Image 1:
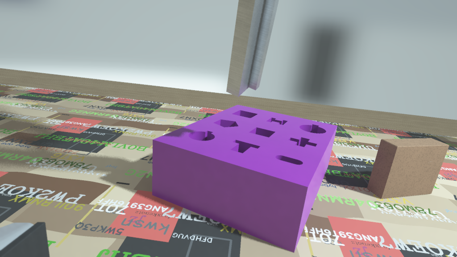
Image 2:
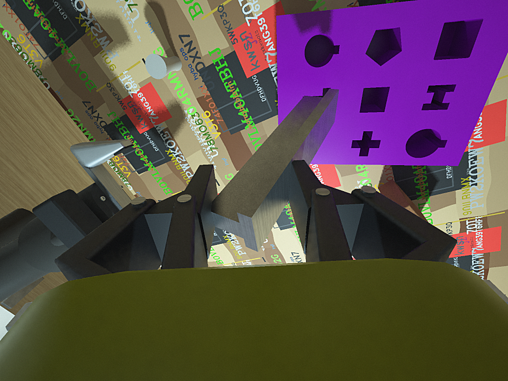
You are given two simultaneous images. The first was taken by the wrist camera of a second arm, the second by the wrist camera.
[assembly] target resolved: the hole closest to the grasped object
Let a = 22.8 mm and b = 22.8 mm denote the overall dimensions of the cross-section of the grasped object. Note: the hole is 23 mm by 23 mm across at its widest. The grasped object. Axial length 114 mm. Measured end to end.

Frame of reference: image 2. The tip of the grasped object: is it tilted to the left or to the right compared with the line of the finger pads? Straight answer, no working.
right
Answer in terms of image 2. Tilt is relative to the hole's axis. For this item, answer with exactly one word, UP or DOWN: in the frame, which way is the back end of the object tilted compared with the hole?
DOWN
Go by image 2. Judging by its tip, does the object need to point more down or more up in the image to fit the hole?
down
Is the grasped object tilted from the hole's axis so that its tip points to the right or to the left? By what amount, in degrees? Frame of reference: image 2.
right, 19°
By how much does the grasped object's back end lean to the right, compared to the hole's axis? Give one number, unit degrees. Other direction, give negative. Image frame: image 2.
-19
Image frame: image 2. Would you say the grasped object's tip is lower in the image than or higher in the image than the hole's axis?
higher
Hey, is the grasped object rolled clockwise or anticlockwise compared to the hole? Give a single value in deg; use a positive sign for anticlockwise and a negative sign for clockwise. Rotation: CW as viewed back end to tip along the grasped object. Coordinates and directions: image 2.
-2
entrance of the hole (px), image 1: (242, 147)
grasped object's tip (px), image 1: (239, 87)
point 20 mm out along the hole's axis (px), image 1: (245, 123)
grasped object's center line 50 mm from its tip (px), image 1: (250, 24)
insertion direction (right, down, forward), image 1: [-0.10, 0.94, 0.32]
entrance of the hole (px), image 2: (315, 102)
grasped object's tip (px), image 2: (320, 104)
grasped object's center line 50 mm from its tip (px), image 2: (292, 142)
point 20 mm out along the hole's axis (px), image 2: (316, 107)
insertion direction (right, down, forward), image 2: [0.18, -0.53, 0.83]
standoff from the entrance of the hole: 47.5 mm
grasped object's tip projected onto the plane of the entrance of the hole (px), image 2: (316, 92)
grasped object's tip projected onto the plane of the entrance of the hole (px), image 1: (233, 144)
